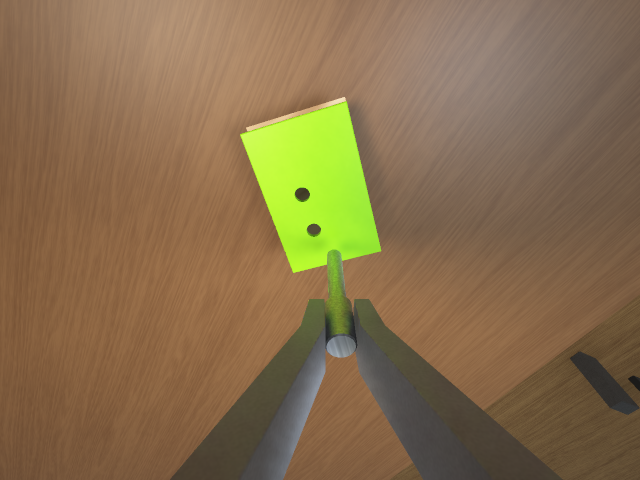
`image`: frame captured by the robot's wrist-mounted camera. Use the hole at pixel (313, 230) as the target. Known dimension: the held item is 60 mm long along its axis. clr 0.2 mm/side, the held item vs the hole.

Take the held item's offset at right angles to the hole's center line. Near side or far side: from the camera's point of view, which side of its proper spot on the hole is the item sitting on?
Far side
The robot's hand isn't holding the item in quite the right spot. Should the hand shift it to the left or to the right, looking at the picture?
It should shift it to the left.
